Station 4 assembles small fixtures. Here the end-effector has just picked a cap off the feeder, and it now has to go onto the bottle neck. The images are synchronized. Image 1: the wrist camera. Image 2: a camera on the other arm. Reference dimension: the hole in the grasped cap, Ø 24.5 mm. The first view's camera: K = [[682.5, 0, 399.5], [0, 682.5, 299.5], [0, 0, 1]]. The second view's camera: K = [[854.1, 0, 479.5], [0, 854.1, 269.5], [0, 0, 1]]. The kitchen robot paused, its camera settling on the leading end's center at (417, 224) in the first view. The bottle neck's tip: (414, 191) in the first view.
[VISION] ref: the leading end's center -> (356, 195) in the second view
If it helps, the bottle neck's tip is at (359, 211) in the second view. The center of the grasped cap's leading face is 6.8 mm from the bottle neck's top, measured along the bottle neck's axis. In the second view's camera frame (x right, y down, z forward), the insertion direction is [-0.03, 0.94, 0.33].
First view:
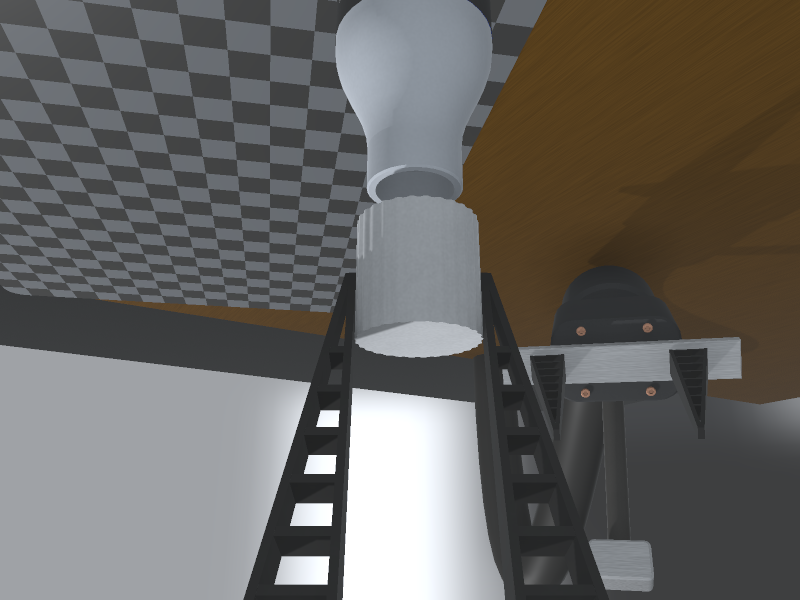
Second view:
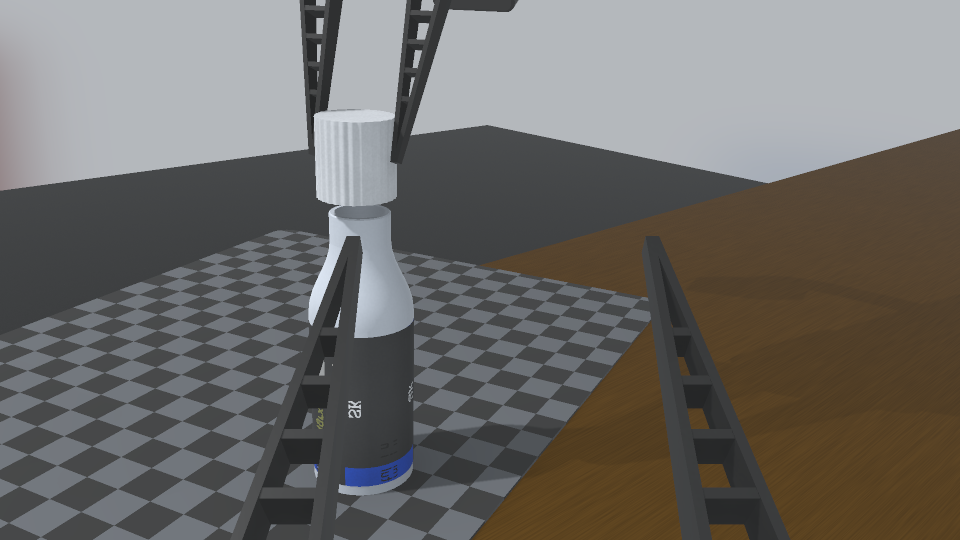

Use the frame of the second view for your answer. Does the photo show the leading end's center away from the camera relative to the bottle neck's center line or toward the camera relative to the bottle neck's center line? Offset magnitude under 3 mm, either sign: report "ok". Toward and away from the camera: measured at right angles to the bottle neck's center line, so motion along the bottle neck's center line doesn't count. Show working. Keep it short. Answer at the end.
The second view: leading end at (356, 195), bottle neck at (359, 211)
The first view: leading end at (417, 224), bottle neck at (414, 191)
Let g be the gap along the axis, d the offset away from the second view's camera, and s the offset to the right in the second view
s ≈ -1.0 mm
In the second view it looks 5.5 mm out along the axis: 0.96 g + 0.27 d = 5.5
In the first view it looks 8.0 mm out along the axis: 0.88 g - 0.45 d - 0.19 s = 8.0
Solving: g = 6.8 mm, d = -4.0 mm
Final answer: toward
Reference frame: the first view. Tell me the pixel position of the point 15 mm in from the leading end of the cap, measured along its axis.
(418, 282)
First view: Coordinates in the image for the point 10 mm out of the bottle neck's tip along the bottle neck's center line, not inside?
(415, 229)
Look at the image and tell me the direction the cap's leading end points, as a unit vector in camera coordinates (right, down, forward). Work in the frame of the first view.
[0.00, -0.94, 0.34]
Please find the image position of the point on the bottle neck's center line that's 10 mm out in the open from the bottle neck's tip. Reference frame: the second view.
(359, 184)
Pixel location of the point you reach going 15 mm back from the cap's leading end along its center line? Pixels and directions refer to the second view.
(356, 155)
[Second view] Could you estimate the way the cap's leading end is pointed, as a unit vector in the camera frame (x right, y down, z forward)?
[-0.03, 0.94, 0.33]
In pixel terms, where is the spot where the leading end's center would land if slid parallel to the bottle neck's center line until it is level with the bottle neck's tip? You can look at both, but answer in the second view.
(357, 213)
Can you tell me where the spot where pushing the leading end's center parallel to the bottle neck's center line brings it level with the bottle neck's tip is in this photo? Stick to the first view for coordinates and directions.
(417, 199)
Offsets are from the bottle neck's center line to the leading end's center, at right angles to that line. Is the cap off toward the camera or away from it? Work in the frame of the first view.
away
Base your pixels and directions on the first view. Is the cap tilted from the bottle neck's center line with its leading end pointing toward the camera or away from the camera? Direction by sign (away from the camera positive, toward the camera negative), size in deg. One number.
0
